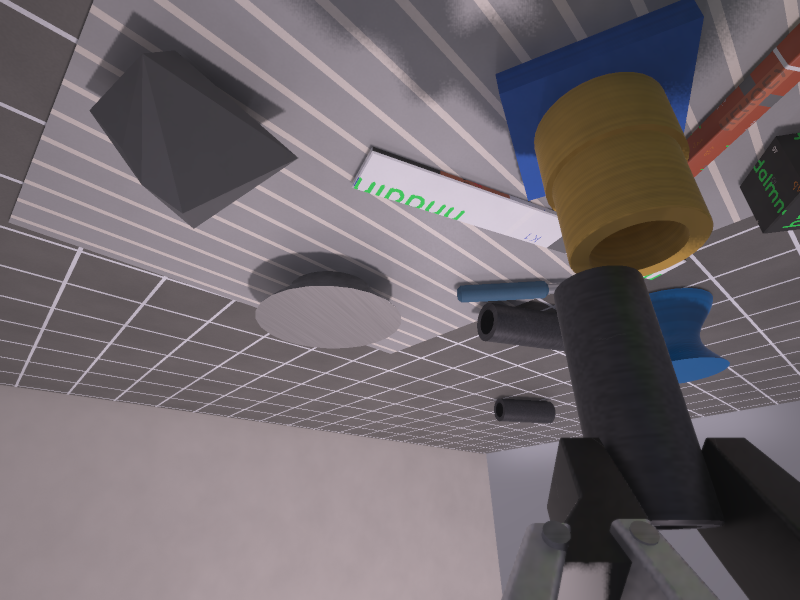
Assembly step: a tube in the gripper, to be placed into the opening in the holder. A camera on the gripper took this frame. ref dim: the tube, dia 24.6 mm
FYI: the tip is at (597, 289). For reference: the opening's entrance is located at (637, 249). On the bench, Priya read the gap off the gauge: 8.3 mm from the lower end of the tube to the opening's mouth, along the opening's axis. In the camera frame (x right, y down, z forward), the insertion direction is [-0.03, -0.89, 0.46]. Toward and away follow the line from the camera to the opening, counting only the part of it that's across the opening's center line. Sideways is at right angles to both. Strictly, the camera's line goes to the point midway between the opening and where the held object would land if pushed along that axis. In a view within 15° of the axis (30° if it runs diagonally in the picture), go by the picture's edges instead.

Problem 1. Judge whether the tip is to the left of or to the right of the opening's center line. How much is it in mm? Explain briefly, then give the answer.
Tip at (597, 289), opening at (637, 249)
Gap along the axis ≈ 8.3 mm
Pushed straight in, it lands at (590, 265)
Its miss has a component of 49.5 px to the left
Scale that way ≈ 3.79 px/mm
Offset = 49.5 / 3.79 = 13.1 mm
=> left, 13.1 mm

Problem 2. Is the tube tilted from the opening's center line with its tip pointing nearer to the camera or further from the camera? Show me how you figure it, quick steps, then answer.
Tip at (597, 289)
50 mm back along its center line: (644, 466)
If it were straight, that would be at (645, 467)
The difference has a component of 1.4 px nearer to the camera
At about 0.54 px/mm, that's 1.4 / 0.54 = 2.6 mm
Its rear end leans asin(2.6 / 50) = 3° that way, so its tip points further from the camera
=> further

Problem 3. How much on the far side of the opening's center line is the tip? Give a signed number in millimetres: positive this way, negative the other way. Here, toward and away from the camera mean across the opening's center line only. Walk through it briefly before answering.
Tip at (597, 289), opening at (637, 249)
Gap along the axis ≈ 8.3 mm
Pushed straight in, it lands at (590, 265)
Its miss has a component of 3.2 px further from the camera
Scale that way ≈ 1.64 px/mm
Offset = 3.2 / 1.64 = 2.0 mm
=> 2.0

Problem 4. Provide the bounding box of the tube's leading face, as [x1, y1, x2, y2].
[553, 265, 643, 309]

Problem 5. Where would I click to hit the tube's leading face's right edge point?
(643, 277)

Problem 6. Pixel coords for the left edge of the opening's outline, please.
(589, 262)

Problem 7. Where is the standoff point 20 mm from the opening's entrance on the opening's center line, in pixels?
(658, 311)

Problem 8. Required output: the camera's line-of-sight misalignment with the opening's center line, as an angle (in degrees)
61°

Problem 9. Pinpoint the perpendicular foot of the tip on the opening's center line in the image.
(645, 273)

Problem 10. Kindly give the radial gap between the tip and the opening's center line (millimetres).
13.2 mm
